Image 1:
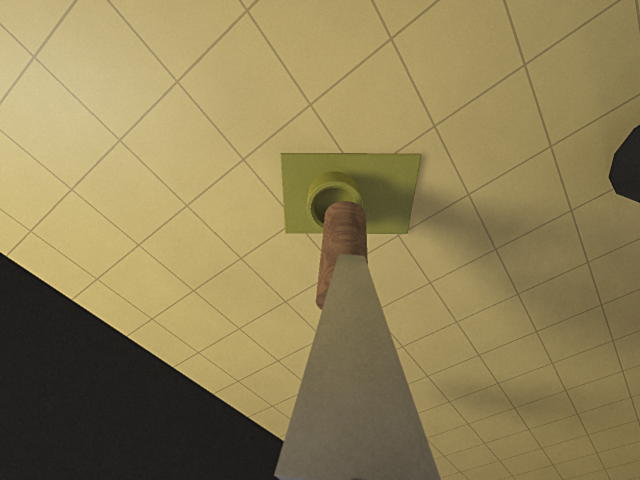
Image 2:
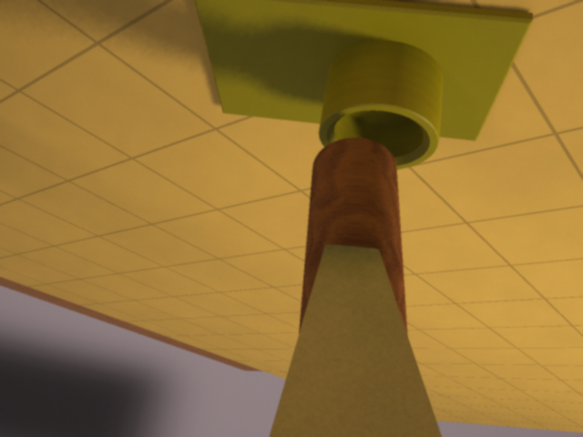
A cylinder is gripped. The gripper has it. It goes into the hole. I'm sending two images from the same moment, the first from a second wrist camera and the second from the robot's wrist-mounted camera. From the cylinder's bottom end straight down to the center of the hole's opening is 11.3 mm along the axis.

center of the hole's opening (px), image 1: [334, 209]
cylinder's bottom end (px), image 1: [345, 216]
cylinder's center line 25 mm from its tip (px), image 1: [344, 248]
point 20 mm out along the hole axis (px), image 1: [336, 222]
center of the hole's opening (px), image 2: [377, 140]
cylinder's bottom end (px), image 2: [354, 170]
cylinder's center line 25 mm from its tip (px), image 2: [353, 233]
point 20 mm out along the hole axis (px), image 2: [370, 199]
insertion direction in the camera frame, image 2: [0.16, -0.90, 0.41]
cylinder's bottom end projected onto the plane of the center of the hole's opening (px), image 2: [358, 137]
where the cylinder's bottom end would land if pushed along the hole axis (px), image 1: [343, 209]
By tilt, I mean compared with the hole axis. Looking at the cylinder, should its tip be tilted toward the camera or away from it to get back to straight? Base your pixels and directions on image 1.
away
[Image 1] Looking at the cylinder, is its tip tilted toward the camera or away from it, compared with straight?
toward
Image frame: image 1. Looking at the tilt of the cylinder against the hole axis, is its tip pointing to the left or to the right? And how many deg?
right, 8°
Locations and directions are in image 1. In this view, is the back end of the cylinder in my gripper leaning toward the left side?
Yes
